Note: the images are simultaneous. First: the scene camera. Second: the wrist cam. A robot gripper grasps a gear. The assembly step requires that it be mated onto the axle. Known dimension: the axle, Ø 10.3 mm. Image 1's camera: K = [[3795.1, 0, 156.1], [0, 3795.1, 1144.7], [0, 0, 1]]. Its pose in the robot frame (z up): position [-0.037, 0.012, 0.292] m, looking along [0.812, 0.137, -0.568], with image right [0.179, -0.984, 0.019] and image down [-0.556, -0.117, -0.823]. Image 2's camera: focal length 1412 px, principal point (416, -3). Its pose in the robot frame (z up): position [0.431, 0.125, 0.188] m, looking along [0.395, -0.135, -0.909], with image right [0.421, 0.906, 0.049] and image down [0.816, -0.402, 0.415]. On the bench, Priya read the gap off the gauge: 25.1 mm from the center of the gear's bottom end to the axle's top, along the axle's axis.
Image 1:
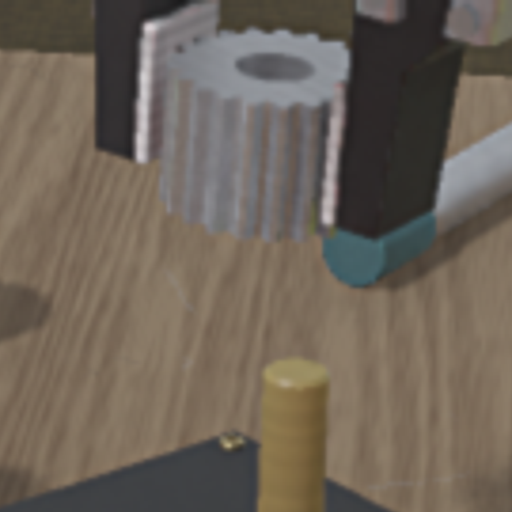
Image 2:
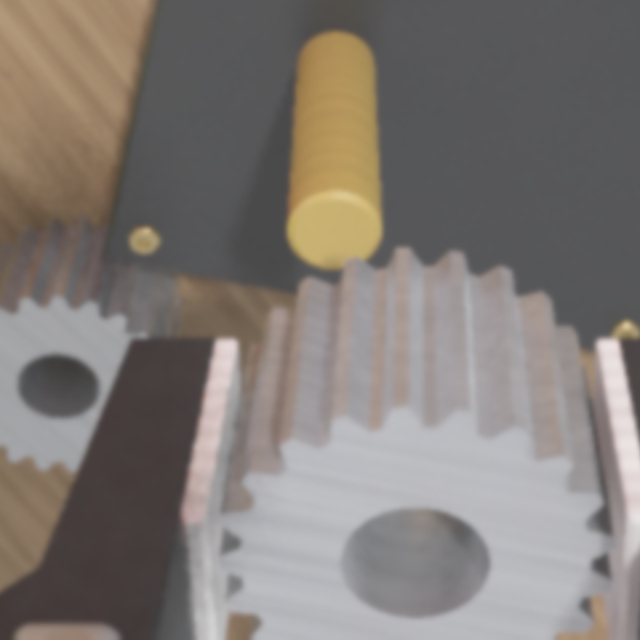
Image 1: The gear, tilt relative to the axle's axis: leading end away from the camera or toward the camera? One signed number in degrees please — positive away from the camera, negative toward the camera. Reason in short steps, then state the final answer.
If it were straight, the gear would be seen about 69° from end-on
It's seen about 68° from end-on
Its rear end leans 69 - 68 = 1° toward the camera, so its leading end points away from the camera
Final answer: +1
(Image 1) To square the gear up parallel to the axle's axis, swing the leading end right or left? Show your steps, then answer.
Leading end at (264, 200)
20 mm back along its center line: (275, 72)
If it were straight, that would be at (269, 71)
The difference has a component of 5.9 px right
At about 6.72 px/mm, that's 5.9 / 6.72 = 0.9 mm
Its rear end leans asin(0.9 / 20) = 3° that way, so its leading end points left
Final answer: right
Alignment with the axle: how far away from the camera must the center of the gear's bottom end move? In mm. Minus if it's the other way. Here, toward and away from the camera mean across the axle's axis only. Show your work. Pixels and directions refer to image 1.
Image 1: leading end at (264, 200), axle at (297, 370)
Image 2: leading end at (415, 390), axle at (334, 234)
Let g be the gap along the axis, d the offset away from image 1's camera, and s the offset to the right in image 1
s ≈ -6.0 mm
In image 1 it looks 25.0 mm out along the axis: 0.92 g + 0.39 d = 25.0
In image 2 it looks 7.7 mm across the axis (right is positive): 0.57 d - 0.82 s = 7.7
Solving: g = 25.1 mm, d = 4.9 mm
Final answer: -4.9
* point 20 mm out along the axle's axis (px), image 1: (302, 246)
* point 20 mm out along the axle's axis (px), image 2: (334, 351)
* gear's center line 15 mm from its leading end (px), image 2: (415, 510)
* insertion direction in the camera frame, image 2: [-0.05, -0.41, 0.91]
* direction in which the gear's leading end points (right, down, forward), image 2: [0.00, -0.42, 0.91]
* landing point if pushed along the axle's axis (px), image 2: (404, 238)
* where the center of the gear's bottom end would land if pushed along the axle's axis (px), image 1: (258, 356)
